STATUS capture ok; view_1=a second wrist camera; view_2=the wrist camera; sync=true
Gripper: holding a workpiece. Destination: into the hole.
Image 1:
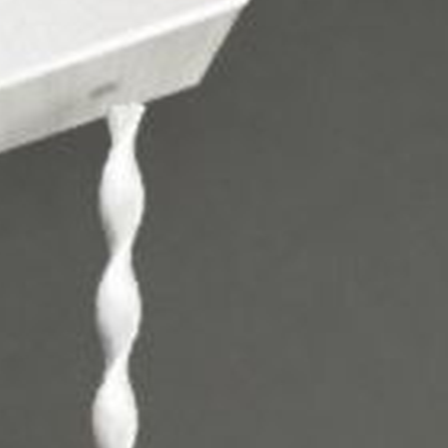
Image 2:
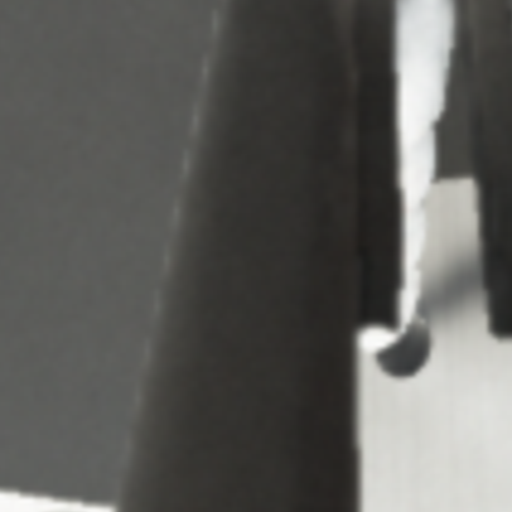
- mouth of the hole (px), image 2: (402, 344)
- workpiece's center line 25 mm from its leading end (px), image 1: (113, 419)
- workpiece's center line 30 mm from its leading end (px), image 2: (410, 107)
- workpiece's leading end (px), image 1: (124, 107)
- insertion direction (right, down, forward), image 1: [-0.32, -0.94, 0.09]
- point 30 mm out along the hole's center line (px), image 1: (237, 446)
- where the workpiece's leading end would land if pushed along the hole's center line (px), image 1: (116, 86)
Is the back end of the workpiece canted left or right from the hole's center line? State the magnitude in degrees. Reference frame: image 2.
right, 21°
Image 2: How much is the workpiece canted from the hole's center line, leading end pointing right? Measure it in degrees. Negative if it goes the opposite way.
-21
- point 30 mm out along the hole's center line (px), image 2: (244, 150)
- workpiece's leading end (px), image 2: (385, 332)
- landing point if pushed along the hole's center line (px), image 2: (393, 342)
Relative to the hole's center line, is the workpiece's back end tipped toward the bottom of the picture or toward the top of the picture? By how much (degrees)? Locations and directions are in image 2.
up, 1°
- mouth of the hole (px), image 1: (109, 88)
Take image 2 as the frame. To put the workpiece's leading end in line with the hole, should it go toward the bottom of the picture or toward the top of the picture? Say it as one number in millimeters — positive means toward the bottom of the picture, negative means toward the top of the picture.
0.2
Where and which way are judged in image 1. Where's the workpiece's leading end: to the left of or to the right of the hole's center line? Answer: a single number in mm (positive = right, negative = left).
0.6
